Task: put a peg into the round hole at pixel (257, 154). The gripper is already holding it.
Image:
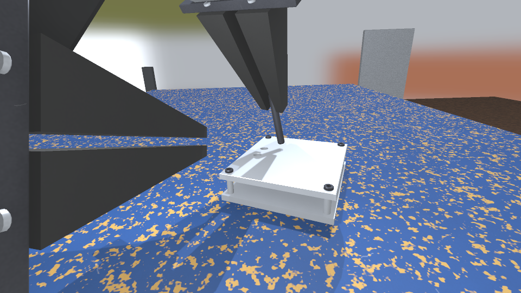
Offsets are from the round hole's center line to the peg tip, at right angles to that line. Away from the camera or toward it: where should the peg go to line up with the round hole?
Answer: Toward it
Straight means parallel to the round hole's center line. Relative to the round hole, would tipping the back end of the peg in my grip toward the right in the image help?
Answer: Yes
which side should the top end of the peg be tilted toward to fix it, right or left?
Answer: right
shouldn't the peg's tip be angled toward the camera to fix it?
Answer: no
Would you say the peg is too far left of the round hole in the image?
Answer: No
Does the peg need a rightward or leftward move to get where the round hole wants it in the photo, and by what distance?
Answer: Leftward, 22.0 mm
